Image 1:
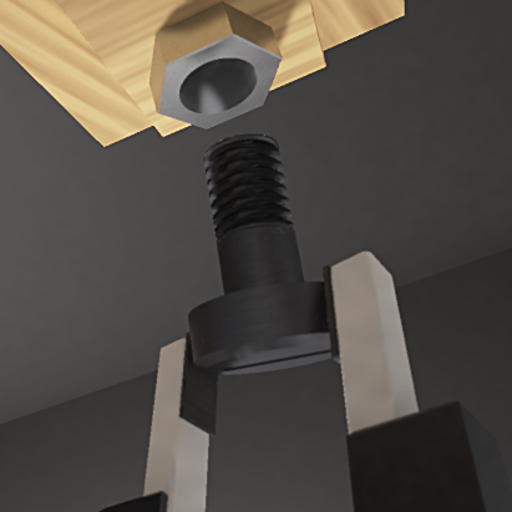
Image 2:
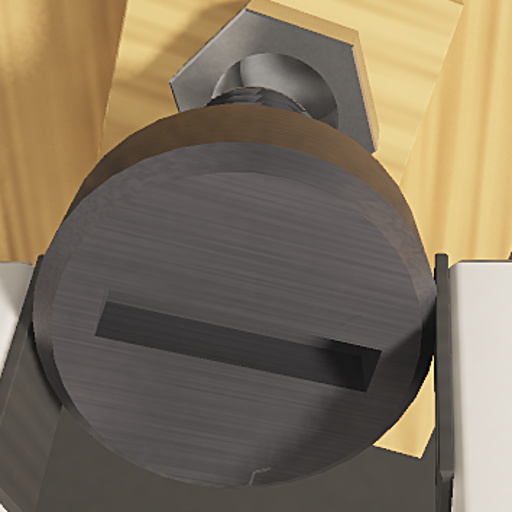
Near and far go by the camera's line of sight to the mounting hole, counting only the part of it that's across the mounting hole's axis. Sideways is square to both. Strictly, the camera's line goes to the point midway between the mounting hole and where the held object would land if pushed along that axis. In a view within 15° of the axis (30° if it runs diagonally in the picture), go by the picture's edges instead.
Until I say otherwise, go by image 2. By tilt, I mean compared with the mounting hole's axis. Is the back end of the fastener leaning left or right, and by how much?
Right, 7°

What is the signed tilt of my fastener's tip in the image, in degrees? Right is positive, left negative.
-7°

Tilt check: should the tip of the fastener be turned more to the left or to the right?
right

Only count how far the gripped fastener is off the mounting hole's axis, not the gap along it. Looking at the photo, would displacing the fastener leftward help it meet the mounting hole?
No

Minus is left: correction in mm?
0.7 mm

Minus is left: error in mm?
-0.7 mm

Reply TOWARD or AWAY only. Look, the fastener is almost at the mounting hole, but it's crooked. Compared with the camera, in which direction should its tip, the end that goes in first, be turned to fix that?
TOWARD

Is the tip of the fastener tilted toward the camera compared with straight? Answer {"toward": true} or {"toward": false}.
{"toward": false}

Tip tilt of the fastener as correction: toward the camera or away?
As correction, the tip should be tilted 4° toward the camera.

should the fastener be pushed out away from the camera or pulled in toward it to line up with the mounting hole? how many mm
pushed out away from the camera, 1.2 mm

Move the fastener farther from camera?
Yes
